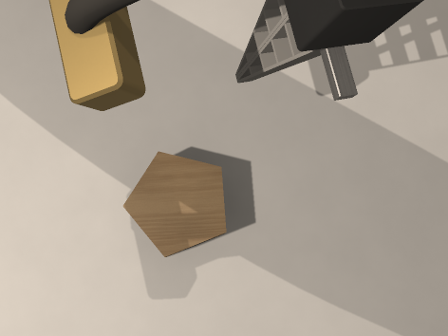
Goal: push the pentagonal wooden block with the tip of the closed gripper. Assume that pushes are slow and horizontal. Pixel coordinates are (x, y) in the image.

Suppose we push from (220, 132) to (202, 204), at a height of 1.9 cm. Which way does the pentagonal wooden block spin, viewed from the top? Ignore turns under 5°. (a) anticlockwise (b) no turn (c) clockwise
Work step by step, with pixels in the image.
In the image, it goes mostly down.
The center of mass is at (179, 204).
The push's line passes right of the center of mass.
Pushing down, right of the center of mass, turns it clockwise.
Answer: c
